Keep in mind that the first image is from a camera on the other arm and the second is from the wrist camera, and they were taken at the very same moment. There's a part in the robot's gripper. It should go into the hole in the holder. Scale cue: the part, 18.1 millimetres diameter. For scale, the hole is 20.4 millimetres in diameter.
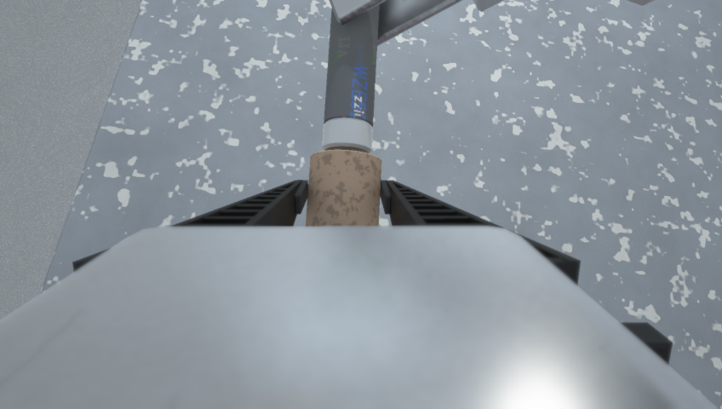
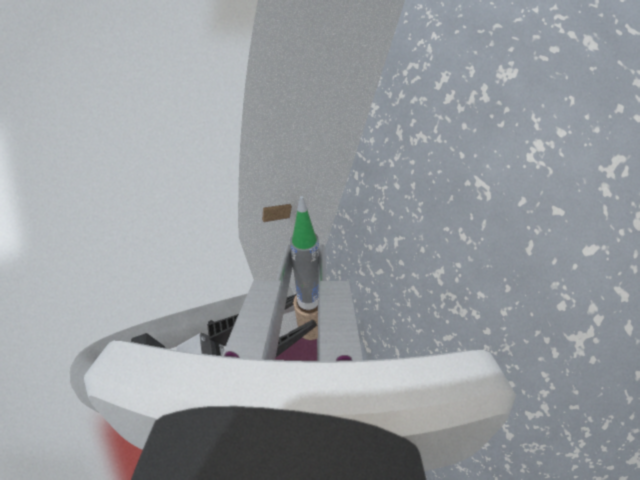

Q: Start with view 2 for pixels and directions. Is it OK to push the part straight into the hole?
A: Yes. It's lined up and straight, so guide it straight in.
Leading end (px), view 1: (346, 152)
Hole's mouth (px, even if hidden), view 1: (346, 159)
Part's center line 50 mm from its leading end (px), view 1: (354, 23)
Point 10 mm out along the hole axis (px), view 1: (347, 132)
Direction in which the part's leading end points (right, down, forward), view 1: [-0.05, 0.99, -0.14]
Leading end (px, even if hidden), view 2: (308, 300)
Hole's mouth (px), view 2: (309, 301)
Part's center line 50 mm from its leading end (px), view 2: (305, 262)
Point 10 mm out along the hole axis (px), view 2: (308, 295)
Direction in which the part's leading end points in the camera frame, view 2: [0.00, 0.67, 0.74]
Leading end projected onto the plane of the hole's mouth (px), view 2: (308, 302)
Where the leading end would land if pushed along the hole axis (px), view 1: (346, 158)
